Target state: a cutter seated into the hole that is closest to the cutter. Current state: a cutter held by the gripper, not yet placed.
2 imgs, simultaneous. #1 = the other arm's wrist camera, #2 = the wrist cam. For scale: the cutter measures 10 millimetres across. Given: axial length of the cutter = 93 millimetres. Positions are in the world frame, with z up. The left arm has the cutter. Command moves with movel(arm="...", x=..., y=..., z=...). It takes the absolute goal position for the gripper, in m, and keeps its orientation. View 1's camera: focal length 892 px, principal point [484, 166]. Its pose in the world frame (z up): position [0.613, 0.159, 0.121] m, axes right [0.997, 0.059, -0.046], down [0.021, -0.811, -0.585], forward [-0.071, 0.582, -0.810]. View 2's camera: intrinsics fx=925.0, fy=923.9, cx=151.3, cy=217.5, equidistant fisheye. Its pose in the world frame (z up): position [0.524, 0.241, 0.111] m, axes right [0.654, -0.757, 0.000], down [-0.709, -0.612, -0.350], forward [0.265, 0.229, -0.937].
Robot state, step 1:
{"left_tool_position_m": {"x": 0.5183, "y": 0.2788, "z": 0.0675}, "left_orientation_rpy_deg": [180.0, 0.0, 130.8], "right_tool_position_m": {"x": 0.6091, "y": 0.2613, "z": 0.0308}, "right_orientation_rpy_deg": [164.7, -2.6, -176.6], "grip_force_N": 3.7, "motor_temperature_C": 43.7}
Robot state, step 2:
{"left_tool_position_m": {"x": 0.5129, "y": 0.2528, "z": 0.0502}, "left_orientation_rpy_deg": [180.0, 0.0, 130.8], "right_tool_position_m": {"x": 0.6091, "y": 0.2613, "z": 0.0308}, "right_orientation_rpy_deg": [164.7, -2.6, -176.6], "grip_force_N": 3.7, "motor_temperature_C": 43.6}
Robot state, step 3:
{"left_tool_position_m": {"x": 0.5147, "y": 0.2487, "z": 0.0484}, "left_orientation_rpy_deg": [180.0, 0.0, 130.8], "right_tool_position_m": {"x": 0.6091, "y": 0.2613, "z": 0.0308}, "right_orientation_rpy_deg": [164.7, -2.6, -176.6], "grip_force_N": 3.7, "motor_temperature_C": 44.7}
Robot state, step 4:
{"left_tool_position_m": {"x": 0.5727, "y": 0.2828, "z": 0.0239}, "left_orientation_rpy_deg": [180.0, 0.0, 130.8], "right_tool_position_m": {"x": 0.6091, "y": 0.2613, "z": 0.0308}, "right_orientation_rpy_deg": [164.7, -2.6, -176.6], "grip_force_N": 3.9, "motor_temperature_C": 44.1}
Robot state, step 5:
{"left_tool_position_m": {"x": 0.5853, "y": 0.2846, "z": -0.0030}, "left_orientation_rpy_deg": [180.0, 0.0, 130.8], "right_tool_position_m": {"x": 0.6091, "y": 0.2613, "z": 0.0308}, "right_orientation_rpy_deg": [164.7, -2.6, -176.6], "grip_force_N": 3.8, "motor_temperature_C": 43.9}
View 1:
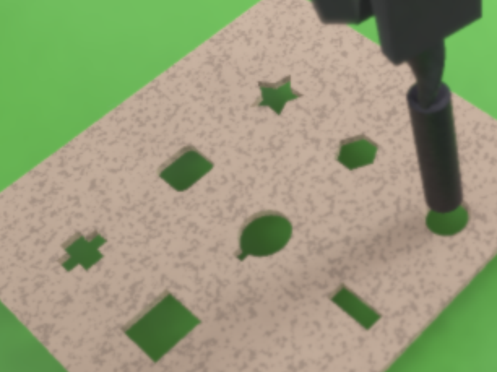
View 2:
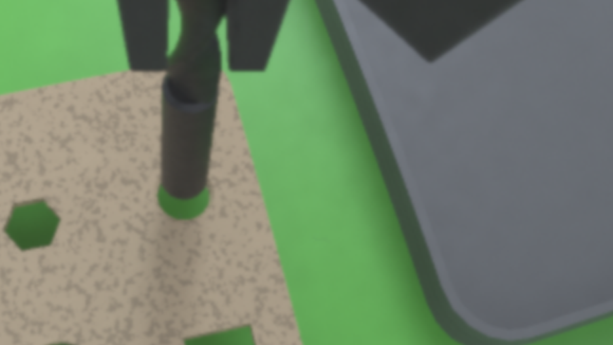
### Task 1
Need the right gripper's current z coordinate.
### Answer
0.0308 m
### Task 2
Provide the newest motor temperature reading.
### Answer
43.9 C
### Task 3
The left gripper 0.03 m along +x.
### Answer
movel(arm="left", x=0.6153, y=0.2846, z=-0.0030)
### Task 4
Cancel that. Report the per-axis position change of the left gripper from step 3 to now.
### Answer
{"x": 0.0706, "y": 0.0359, "z": -0.0514}
